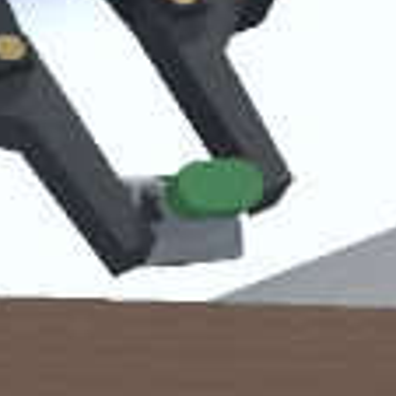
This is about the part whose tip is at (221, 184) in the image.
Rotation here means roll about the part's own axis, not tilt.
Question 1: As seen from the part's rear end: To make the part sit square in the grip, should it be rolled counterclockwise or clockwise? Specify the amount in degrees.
clockwise, 21 degrees
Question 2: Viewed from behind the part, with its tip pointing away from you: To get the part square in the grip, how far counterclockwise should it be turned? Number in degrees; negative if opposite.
-21
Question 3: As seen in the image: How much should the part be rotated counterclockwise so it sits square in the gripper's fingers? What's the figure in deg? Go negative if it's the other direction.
21
